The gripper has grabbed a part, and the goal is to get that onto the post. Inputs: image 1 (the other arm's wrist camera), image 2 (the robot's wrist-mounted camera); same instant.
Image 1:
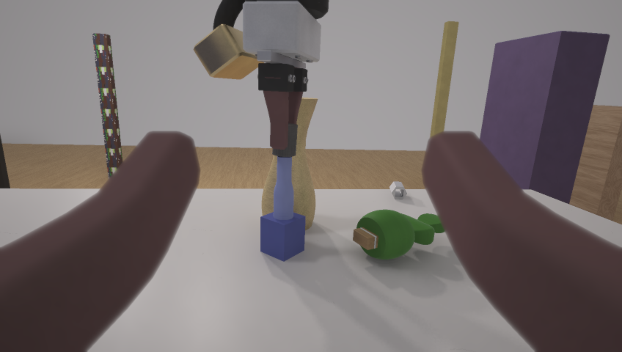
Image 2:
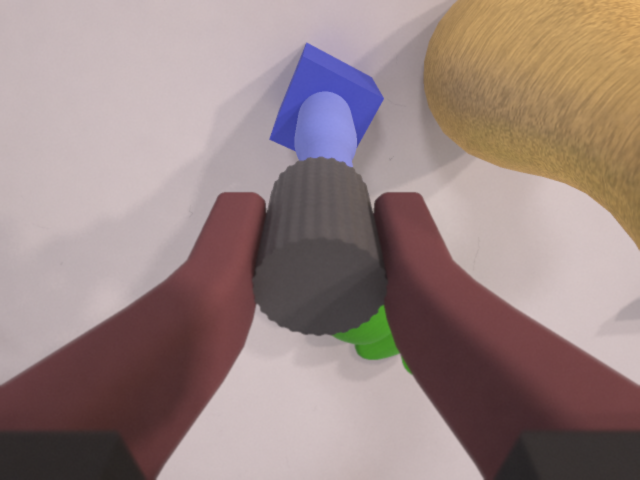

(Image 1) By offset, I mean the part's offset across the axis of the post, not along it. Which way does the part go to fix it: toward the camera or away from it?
Away from the camera, 1.4 mm.
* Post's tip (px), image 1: (284, 156)
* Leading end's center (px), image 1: (284, 154)
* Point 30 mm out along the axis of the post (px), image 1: (285, 116)
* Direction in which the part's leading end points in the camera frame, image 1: [-0.07, 0.96, 0.25]
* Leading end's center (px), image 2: (319, 202)
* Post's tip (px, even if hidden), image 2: (327, 199)
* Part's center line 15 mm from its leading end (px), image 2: (319, 254)
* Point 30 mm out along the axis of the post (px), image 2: (332, 321)
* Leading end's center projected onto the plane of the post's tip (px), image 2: (319, 198)
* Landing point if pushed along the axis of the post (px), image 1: (284, 156)
